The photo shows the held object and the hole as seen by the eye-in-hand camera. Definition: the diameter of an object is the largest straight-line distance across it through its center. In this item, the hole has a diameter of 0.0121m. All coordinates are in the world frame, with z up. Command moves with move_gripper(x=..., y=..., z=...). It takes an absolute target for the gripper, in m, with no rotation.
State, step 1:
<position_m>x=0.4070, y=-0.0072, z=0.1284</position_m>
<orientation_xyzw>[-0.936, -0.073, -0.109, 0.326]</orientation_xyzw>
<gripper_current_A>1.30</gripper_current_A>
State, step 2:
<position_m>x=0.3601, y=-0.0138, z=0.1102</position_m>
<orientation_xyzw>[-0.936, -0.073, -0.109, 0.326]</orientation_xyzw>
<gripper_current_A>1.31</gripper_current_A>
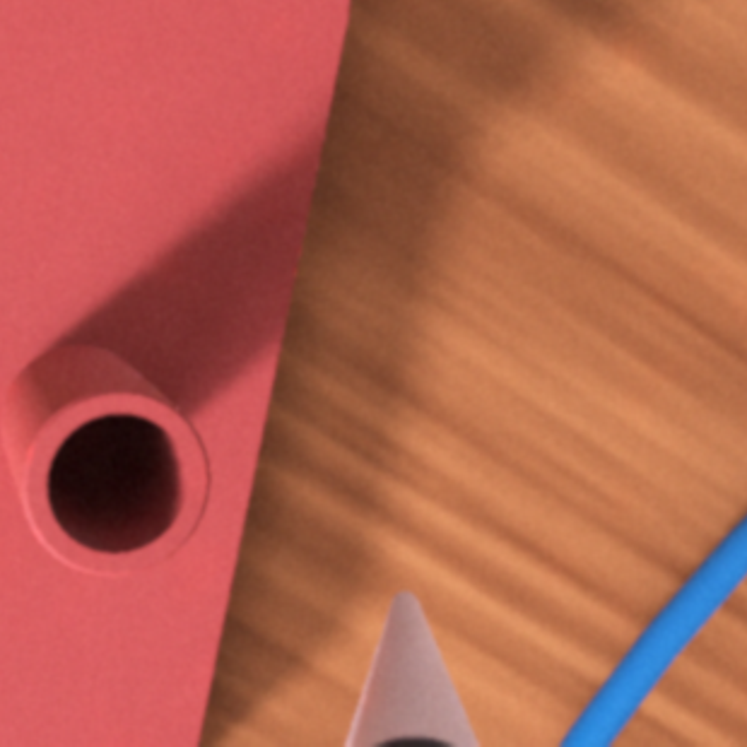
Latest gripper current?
1.31 A
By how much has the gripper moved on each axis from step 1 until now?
x=-0.0469, y=-0.0066, z=-0.0182
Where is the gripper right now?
x=0.3601, y=-0.0138, z=0.1102
